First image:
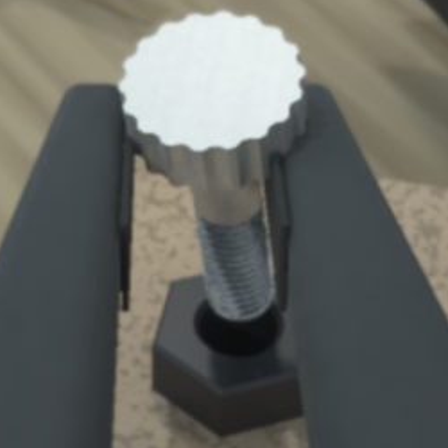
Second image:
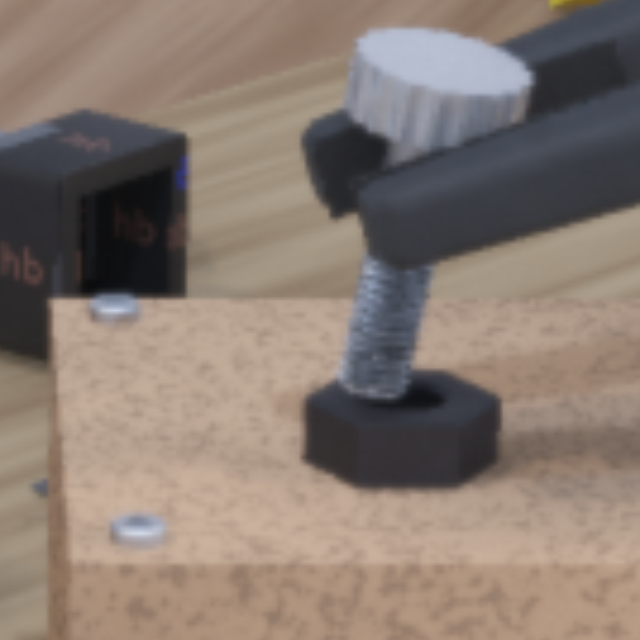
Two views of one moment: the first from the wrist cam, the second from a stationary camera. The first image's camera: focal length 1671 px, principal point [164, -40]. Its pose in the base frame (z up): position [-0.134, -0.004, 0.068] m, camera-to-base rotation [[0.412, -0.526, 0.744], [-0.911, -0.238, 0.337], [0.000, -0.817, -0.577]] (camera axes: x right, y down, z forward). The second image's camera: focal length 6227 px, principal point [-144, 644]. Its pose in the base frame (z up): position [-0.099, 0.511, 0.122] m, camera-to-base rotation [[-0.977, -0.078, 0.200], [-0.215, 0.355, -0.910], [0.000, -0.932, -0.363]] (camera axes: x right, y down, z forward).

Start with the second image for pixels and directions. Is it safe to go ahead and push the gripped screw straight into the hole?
No. Tilt the gripped screw's rear end 9.9 degrees left and 3.7 degrees farther from the camera, pivoting on its tip. Shift the gripped screw 3 mm right and 1 mm farther from the camera. Then push it straight in.
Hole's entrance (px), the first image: [238, 322]
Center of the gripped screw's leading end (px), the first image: [241, 294]
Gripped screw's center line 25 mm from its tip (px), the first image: [215, 109]
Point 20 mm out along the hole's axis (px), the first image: [245, 152]
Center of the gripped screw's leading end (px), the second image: [371, 385]
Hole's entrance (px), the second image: [402, 394]
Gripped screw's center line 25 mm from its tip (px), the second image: [434, 103]
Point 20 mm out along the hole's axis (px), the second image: [410, 160]
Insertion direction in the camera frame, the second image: [0.00, 0.93, 0.36]
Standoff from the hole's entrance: 1 mm
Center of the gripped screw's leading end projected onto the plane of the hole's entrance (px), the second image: [371, 395]
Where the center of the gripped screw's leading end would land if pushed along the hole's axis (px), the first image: [240, 300]
